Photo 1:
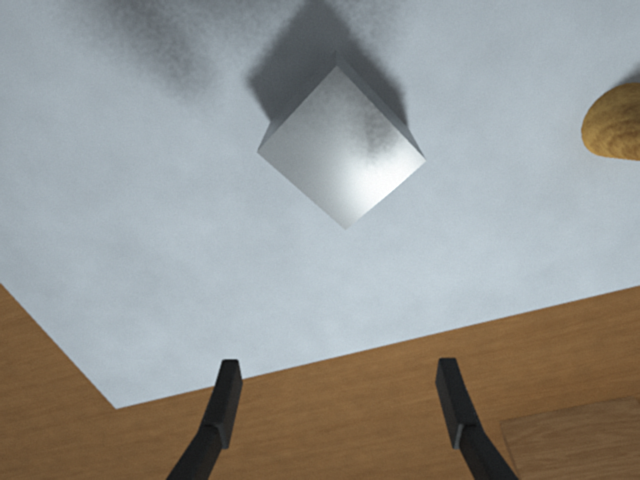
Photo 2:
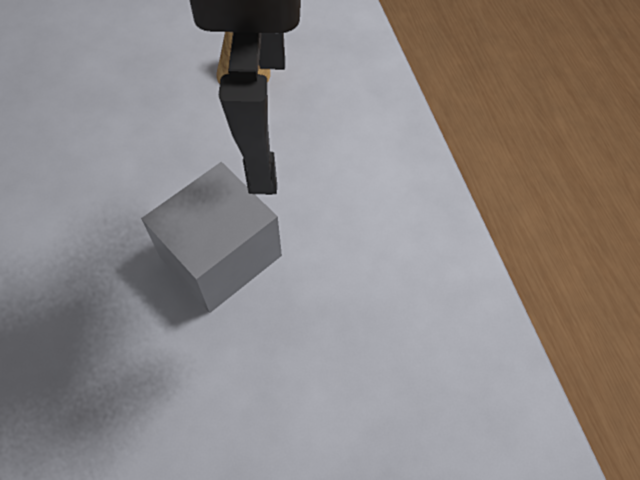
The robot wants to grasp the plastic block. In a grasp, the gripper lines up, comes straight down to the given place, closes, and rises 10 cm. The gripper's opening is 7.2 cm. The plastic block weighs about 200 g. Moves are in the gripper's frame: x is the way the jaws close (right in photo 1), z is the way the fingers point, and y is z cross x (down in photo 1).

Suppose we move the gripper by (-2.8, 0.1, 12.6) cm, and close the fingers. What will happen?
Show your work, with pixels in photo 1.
Open fingertips: (234, 216) and (348, 214)
Their height above the table: 3.5 cm
Way in: a finger hits the plastic block at (350, 222).
Answer: A finger hits the plastic block on the way in.

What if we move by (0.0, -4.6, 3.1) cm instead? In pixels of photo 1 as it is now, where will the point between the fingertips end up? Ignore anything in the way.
(335, 221)

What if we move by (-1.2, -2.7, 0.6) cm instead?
(303, 303)

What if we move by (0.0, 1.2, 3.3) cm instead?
(337, 332)

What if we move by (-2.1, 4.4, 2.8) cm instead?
(294, 390)
